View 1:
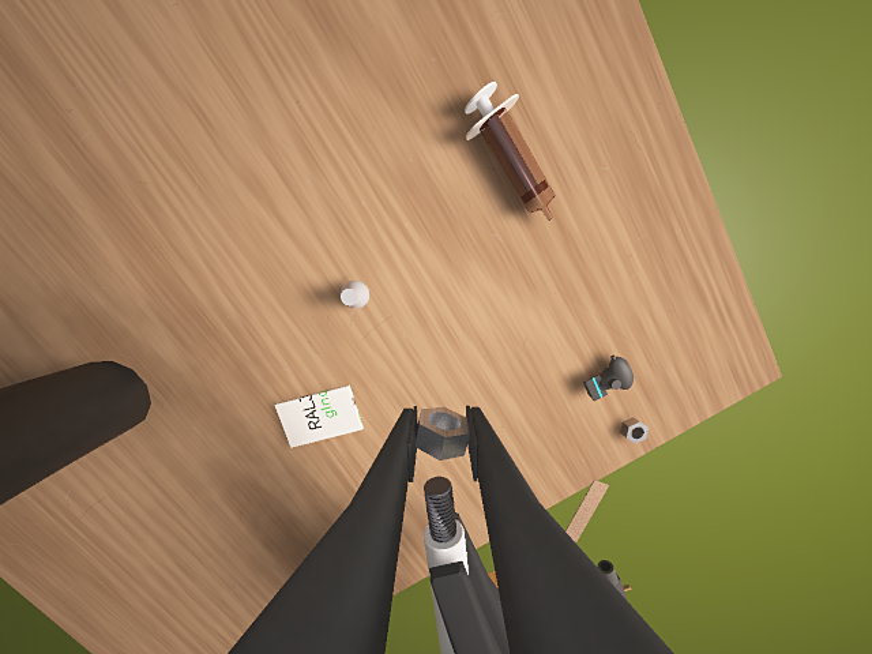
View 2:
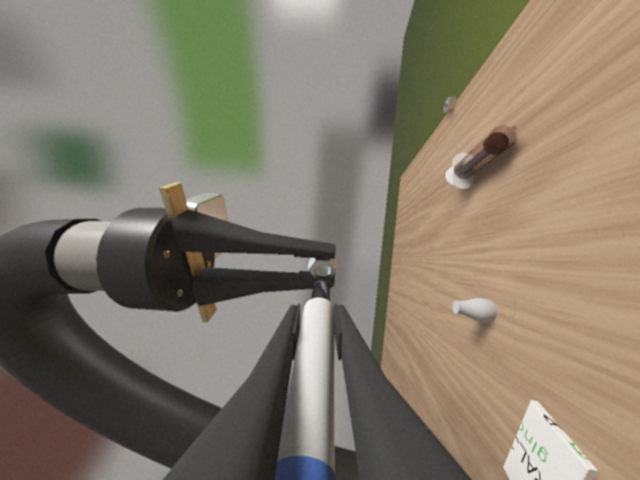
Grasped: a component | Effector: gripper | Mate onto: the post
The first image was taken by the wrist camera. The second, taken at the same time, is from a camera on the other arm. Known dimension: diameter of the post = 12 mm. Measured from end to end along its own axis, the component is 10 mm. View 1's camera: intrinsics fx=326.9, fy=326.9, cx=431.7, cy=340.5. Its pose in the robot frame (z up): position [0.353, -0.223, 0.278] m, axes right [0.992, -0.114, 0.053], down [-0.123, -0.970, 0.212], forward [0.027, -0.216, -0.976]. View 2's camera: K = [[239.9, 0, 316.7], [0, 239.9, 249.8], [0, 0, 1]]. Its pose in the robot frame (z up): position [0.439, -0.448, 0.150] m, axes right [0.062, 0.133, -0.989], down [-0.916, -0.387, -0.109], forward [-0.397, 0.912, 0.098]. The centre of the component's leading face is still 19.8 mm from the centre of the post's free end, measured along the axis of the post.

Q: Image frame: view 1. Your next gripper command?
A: Tilt the component's tail end 17.6° left, pivoting on its leading end. Shift the component 2.8 mm left. Then guide it straight on.
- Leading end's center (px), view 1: (439, 443)
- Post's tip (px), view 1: (437, 485)
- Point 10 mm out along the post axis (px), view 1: (435, 464)
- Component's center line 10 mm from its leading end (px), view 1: (444, 421)
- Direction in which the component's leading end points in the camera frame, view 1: [-0.20, 0.94, 0.29]
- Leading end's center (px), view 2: (322, 270)
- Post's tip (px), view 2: (321, 287)
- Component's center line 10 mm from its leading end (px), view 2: (323, 261)
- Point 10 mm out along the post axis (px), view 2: (322, 280)
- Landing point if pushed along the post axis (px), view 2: (321, 284)
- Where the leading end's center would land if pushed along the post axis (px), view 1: (444, 485)
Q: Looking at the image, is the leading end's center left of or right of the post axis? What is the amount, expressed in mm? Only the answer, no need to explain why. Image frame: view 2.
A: Left, 0.4 mm
